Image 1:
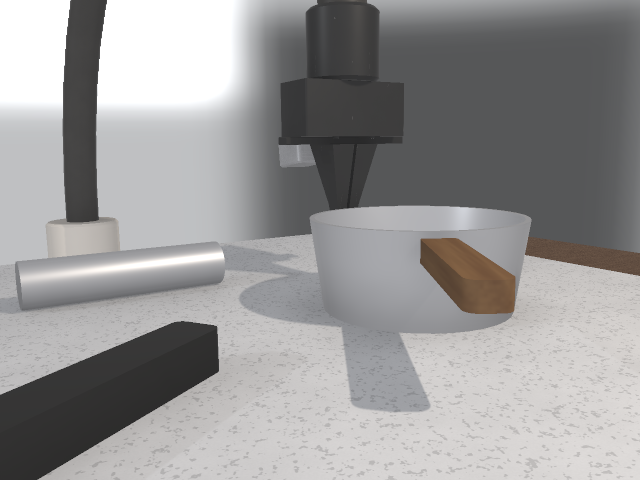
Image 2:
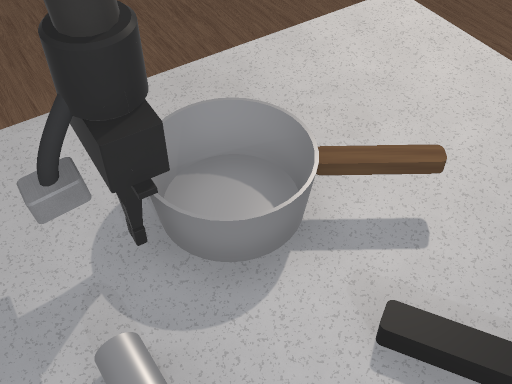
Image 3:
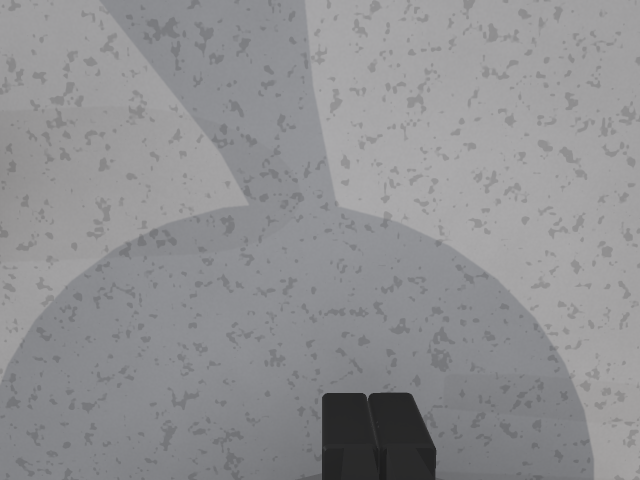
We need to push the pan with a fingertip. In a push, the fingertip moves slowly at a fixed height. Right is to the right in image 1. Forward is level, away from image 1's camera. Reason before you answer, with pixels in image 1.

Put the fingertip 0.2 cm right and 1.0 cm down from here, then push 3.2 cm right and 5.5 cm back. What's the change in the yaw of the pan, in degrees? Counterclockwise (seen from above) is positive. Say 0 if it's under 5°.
Center of mass: (418, 274)
Path: (346, 276) to (391, 291)
Looking along the push, its line passes 0.2 cm left of the center of mass.
That leaves almost no lever to turn it.
Answer: 0
